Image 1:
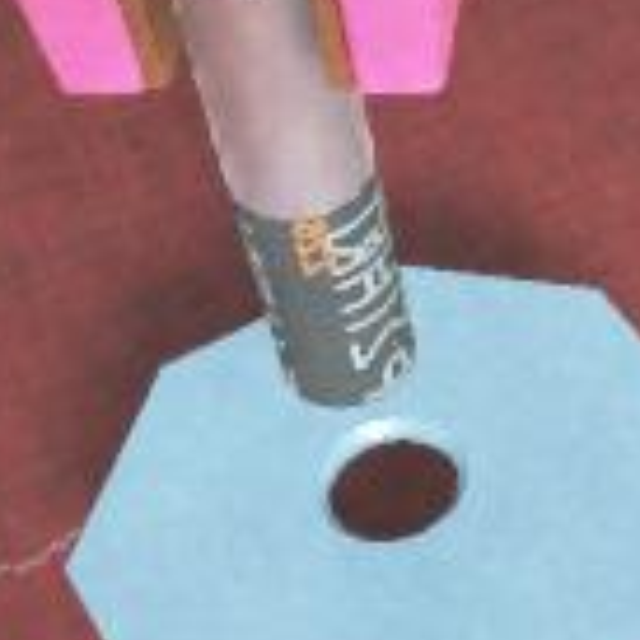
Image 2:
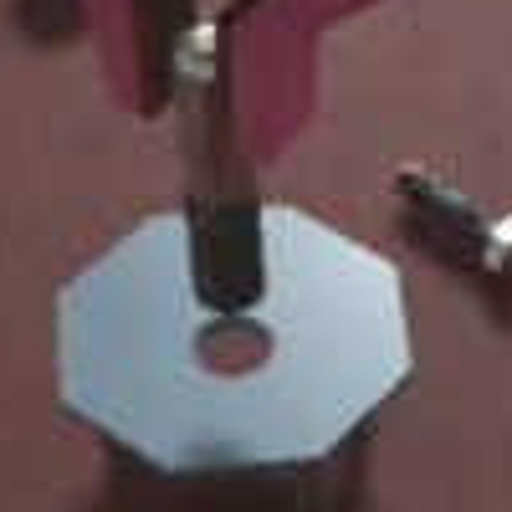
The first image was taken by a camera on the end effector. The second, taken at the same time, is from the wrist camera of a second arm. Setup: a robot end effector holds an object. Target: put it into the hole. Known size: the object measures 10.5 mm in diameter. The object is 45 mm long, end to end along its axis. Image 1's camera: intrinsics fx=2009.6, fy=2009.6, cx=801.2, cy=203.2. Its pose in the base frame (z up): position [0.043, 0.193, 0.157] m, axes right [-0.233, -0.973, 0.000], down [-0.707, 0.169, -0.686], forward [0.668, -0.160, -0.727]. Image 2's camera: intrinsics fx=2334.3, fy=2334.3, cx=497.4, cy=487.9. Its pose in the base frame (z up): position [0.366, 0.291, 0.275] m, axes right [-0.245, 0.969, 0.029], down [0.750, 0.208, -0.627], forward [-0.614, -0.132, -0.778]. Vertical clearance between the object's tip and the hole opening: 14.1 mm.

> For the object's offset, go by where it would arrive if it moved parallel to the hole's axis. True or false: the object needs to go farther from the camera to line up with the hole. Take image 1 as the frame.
False
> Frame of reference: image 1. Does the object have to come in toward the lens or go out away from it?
in
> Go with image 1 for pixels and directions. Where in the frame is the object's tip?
x=350, y=358
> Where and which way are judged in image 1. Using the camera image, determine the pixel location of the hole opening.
x=391, y=478
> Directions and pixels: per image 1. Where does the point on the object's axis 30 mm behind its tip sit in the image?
x=278, y=83
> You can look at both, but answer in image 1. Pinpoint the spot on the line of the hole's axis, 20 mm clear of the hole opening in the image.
x=352, y=326
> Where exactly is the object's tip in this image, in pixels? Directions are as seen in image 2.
x=229, y=289
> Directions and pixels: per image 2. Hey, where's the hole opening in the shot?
x=232, y=346
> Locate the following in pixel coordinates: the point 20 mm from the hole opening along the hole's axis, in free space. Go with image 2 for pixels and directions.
x=224, y=250
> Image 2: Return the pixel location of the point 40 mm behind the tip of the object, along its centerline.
x=210, y=75
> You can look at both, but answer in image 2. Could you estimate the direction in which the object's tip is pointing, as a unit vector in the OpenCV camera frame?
[-0.03, 0.63, 0.78]
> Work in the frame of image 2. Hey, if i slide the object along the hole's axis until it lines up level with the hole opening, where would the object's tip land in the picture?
x=235, y=356
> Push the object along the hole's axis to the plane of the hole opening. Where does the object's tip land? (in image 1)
x=377, y=463
